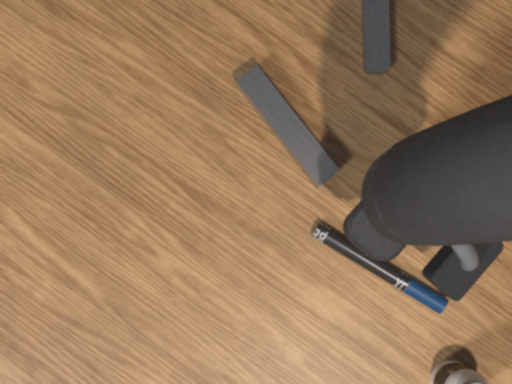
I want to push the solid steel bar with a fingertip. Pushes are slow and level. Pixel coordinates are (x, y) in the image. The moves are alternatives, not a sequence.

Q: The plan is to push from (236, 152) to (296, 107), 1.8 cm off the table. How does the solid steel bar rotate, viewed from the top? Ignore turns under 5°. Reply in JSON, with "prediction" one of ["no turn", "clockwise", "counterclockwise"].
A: {"prediction": "clockwise"}

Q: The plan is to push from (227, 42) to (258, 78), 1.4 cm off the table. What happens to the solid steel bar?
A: It slides along with almost no turn.

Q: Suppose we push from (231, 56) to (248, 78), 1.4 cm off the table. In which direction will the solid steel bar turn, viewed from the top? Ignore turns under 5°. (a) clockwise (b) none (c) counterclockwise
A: b
